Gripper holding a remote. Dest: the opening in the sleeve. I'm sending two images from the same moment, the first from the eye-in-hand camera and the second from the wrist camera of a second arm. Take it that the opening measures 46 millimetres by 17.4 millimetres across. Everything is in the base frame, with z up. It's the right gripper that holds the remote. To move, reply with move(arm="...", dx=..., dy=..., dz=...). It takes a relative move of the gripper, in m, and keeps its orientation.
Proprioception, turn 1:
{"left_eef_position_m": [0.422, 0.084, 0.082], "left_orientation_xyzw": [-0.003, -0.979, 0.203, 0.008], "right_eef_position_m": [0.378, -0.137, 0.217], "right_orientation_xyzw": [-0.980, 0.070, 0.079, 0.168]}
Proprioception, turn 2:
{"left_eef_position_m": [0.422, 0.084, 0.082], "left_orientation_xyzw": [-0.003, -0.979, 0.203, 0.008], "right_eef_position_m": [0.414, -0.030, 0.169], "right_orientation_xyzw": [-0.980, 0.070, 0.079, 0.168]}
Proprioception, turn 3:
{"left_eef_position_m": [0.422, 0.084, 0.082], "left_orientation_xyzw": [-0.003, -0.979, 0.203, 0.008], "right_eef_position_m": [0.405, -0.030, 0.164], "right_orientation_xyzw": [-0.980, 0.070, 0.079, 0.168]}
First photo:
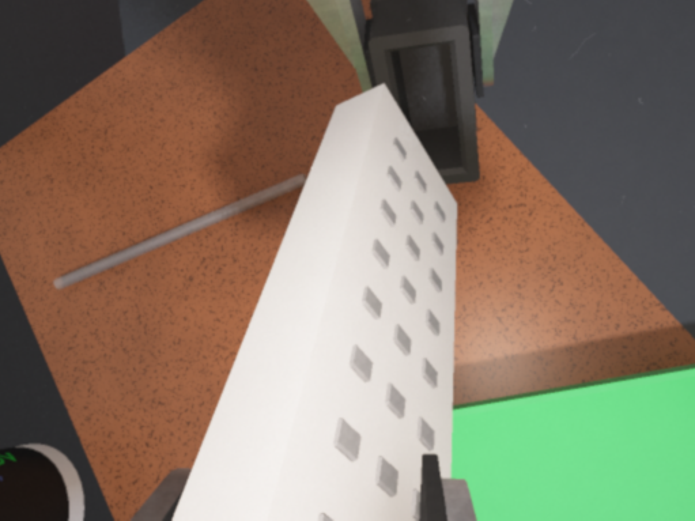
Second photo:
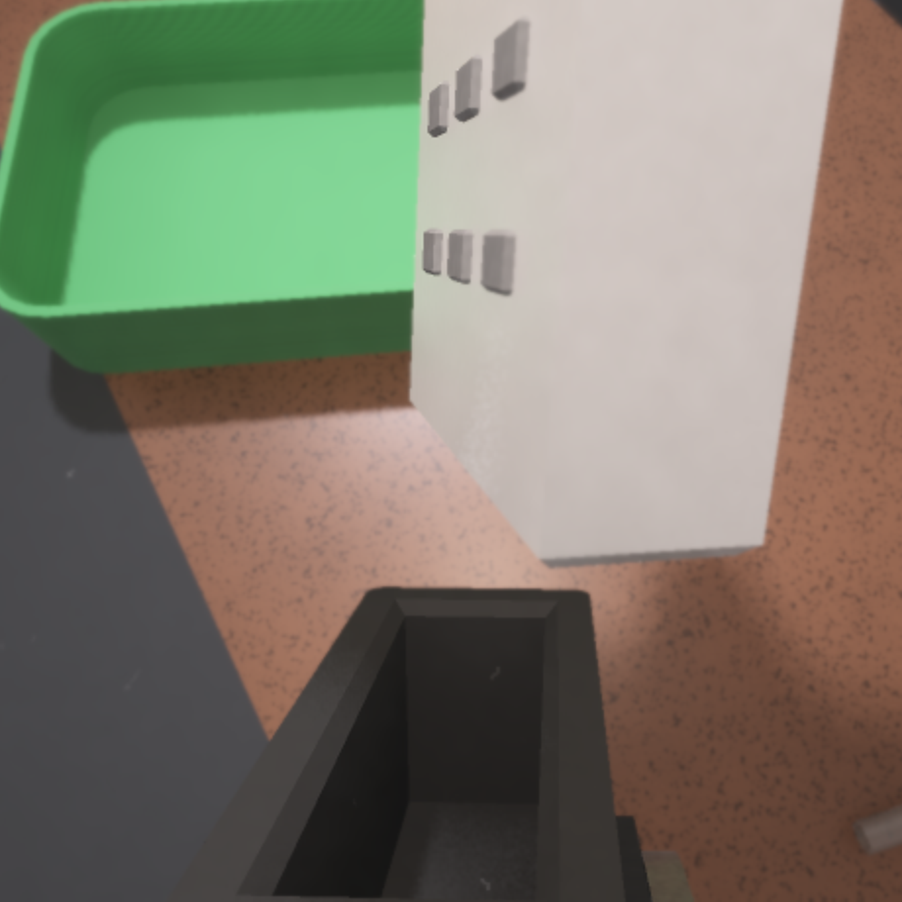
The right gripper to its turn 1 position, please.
move(arm="right", dx=-0.027, dy=-0.107, dz=0.053)
